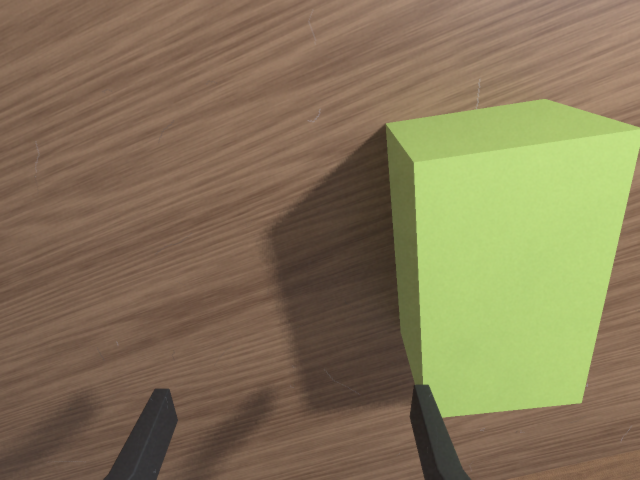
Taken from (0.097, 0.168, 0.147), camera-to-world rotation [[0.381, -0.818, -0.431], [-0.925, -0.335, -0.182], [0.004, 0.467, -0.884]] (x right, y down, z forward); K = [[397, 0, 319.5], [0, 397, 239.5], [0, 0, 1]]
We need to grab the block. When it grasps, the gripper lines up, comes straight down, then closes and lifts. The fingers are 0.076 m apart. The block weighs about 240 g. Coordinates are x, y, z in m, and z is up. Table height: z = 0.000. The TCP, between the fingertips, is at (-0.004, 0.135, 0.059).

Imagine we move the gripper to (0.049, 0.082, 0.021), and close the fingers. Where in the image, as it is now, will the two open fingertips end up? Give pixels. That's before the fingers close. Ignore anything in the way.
(380, 268) and (585, 264)

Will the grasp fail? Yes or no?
No

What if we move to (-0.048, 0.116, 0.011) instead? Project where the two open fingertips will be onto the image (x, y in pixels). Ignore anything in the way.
(224, 389) and (380, 387)

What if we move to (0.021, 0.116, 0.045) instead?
(260, 336) and (487, 333)

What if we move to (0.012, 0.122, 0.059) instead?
(227, 383) and (473, 379)

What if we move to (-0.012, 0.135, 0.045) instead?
(181, 386) and (392, 383)
